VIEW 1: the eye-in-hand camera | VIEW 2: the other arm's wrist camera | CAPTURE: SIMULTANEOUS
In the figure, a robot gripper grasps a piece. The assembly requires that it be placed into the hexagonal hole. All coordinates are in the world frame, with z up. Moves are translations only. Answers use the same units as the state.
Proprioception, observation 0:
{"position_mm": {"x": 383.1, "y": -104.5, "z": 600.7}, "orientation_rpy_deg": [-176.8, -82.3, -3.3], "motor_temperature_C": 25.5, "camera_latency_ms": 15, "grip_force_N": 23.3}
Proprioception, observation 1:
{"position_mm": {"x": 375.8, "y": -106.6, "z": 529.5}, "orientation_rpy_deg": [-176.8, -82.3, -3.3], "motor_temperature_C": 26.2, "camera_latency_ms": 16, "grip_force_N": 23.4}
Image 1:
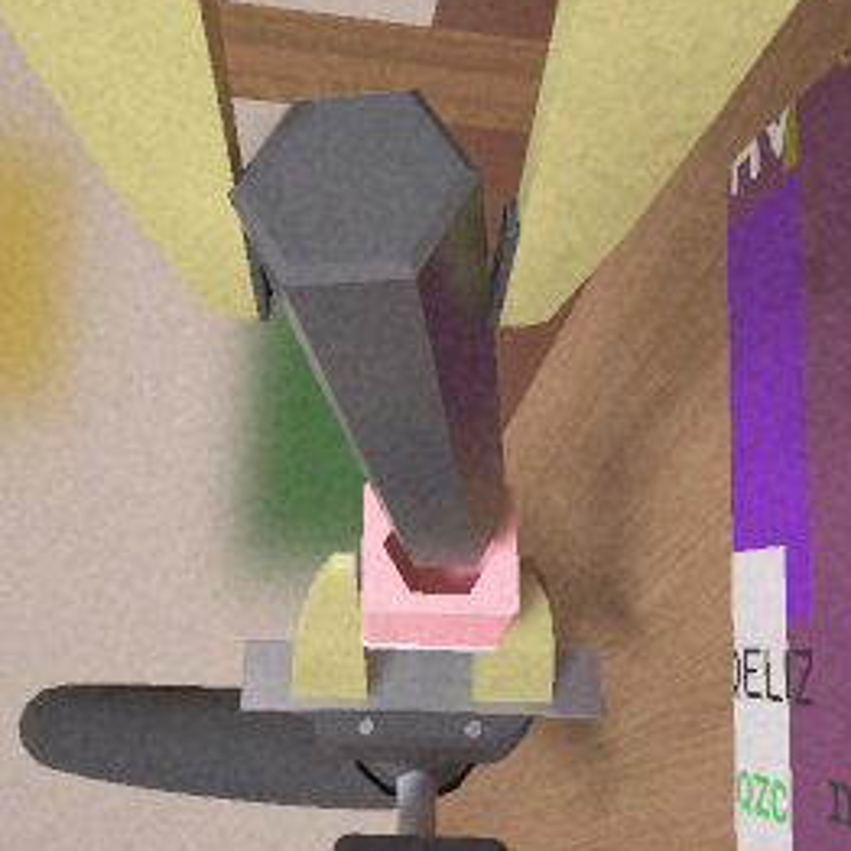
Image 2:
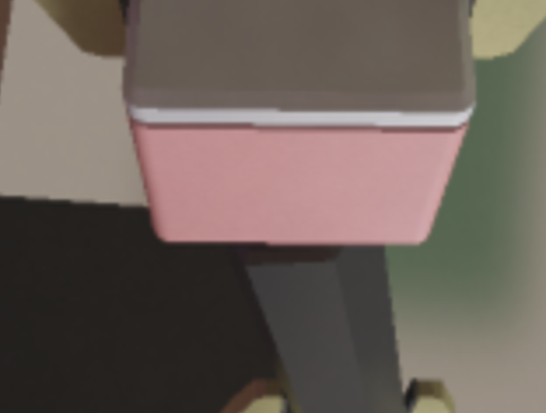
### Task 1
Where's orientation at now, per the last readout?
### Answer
[-176.8, -82.3, -3.3]
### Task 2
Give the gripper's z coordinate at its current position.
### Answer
529.5 mm
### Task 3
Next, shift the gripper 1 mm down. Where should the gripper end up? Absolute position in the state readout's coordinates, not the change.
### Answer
{"x": 375.8, "y": -106.6, "z": 528.5}
